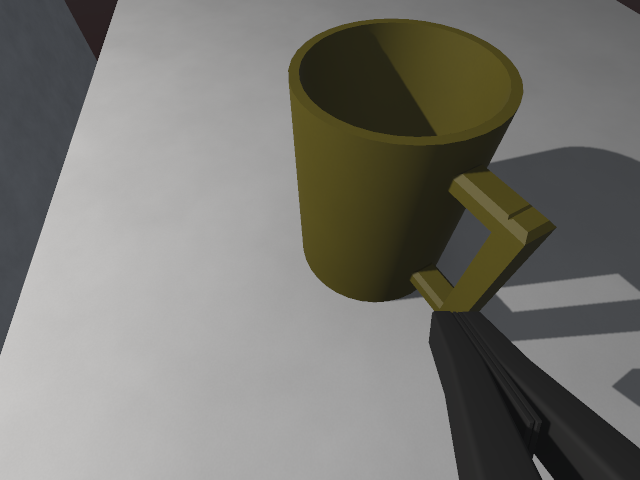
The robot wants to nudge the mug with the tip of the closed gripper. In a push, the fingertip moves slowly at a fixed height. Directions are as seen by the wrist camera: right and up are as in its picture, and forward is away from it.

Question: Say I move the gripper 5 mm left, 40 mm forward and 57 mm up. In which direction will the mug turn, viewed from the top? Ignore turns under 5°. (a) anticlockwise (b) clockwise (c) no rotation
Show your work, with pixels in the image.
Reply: The push goes from (454, 328) to (400, 147).
In the image, it goes mostly up.
The center of mass is at (387, 196). Projected to the push's height, it's at (400, 142).
The push's line passes through the center of mass.
Pushing up, through the center of mass, slides it with almost no turn.
Answer: c
